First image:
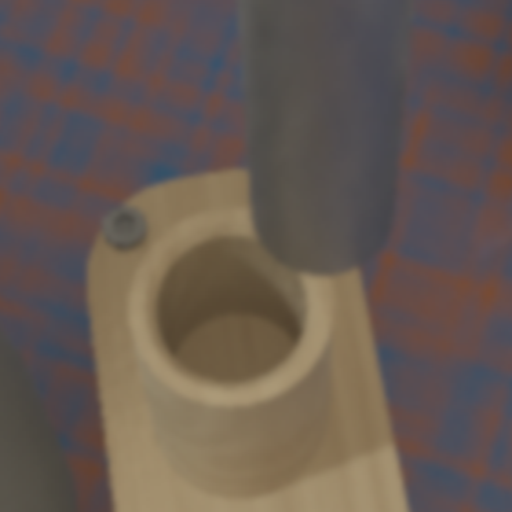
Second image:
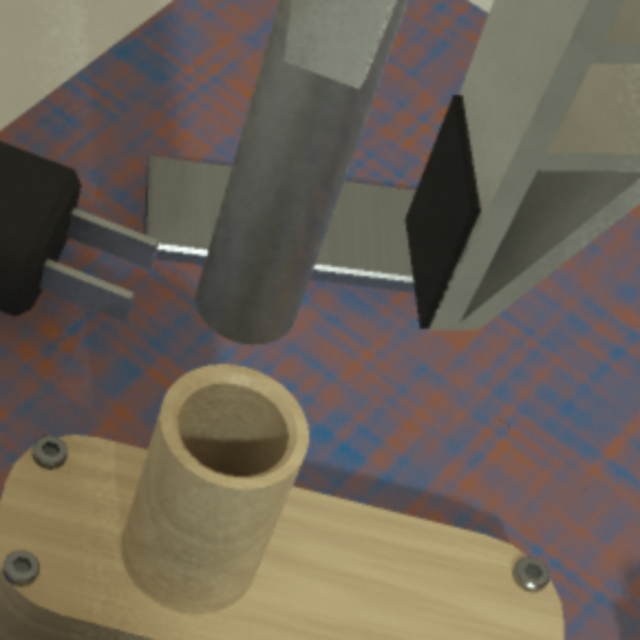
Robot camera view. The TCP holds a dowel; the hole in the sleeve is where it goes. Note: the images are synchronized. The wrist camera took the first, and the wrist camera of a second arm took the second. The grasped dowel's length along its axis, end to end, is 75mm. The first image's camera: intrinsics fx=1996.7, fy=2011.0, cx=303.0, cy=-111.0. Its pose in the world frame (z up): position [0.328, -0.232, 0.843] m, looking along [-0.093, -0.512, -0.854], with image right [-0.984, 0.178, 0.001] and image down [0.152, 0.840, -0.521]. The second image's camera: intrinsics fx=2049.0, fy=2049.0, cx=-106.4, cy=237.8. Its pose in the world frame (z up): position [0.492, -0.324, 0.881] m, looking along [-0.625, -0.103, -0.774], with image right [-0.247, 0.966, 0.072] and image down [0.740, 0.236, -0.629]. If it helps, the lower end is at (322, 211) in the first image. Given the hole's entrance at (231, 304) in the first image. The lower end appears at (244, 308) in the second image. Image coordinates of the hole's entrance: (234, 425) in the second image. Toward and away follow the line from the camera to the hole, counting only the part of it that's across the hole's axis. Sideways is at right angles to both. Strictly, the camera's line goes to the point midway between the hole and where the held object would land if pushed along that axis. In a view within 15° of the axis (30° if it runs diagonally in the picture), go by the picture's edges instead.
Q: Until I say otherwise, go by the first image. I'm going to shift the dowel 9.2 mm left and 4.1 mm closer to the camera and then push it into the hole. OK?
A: Yes. It's already straight, so go ahead.
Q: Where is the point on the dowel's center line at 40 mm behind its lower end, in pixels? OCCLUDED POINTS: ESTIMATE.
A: (325, 11)
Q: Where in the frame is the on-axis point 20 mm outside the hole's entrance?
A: (224, 229)
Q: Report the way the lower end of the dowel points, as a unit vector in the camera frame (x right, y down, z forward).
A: [0.00, 0.53, 0.85]
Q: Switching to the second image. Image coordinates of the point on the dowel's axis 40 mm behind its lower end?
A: (308, 108)
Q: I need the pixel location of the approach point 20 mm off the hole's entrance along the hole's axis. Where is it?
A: (265, 339)
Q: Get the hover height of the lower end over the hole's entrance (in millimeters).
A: 13.5 mm
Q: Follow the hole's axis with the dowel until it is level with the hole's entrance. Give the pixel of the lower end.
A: (225, 365)
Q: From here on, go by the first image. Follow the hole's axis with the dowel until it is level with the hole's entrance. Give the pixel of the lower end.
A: (321, 262)
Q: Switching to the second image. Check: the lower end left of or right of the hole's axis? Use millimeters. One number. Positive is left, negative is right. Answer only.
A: 3.9
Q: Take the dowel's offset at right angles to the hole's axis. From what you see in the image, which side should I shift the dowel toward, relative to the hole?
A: The right
